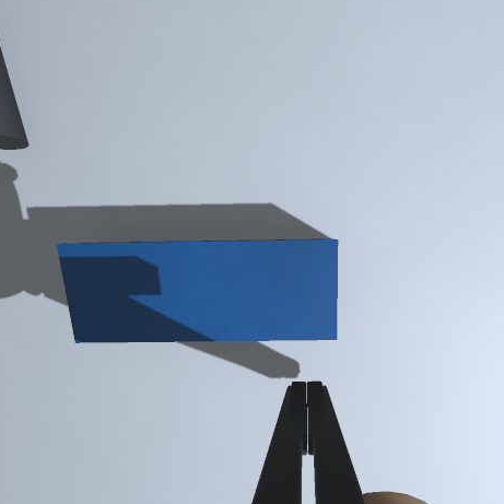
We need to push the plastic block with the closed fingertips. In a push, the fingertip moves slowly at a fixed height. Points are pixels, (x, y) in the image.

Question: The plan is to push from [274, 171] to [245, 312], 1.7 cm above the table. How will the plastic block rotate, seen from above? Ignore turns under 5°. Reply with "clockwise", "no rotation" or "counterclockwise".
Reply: clockwise
